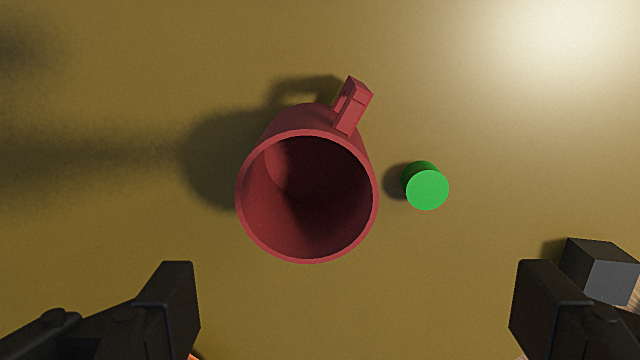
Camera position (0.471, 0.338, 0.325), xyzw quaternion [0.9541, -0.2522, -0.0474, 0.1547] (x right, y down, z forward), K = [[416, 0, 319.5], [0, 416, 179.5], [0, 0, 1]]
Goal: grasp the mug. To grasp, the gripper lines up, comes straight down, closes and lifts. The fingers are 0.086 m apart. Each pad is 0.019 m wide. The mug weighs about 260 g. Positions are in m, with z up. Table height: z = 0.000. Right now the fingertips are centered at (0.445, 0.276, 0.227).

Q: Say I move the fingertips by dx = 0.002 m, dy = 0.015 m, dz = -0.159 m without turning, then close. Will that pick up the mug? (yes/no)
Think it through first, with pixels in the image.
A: Open fingertips: (260, 129) and (398, 127)
Their height above the table: 0.068 m
Way in: a finger hits the mug at (245, 160).
Answer: no
